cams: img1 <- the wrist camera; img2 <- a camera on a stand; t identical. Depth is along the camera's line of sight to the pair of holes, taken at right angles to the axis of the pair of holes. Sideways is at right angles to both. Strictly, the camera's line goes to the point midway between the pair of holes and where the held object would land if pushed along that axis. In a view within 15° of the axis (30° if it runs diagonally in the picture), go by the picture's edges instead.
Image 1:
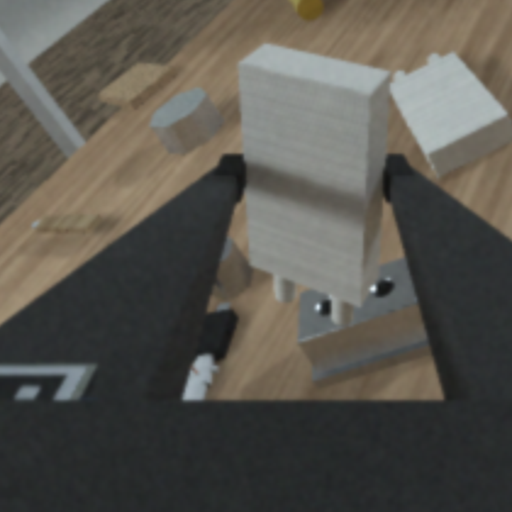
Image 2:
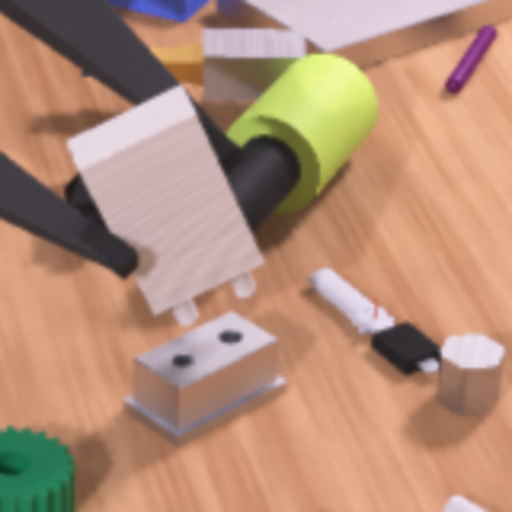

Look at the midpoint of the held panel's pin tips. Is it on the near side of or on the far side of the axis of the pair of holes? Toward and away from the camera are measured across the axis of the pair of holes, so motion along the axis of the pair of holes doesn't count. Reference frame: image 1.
Near side

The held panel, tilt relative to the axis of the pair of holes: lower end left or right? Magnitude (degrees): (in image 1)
Left, 24°

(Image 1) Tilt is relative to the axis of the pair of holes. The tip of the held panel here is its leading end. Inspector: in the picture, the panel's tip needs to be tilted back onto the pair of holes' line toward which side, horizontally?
Right

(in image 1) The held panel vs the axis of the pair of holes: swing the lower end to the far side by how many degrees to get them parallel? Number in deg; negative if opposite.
-11

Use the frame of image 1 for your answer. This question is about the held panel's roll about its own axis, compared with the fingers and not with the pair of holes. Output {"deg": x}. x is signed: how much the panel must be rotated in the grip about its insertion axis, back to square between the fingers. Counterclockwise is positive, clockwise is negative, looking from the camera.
{"deg": 27}

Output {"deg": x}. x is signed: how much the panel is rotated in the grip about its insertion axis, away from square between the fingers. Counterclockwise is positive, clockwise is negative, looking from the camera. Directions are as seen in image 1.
{"deg": -27}

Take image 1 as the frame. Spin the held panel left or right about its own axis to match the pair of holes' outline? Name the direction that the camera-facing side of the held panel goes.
Right
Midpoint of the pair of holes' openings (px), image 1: (354, 297)
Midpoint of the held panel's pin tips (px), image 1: (313, 307)
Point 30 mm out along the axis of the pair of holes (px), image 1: (309, 222)
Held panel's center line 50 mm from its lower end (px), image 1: (313, 158)
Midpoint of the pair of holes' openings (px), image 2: (206, 348)
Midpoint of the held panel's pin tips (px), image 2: (217, 304)
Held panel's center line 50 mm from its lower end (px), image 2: (160, 189)
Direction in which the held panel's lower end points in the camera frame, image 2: [0.39, 0.58, 0.72]
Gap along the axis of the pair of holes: 7.2 mm
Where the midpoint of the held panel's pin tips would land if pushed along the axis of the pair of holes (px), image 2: (216, 326)
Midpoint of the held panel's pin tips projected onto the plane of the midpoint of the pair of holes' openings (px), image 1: (324, 324)

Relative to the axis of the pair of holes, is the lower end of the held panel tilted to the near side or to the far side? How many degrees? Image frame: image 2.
Far side, 18°

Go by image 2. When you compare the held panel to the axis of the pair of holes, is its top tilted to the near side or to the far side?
Near side
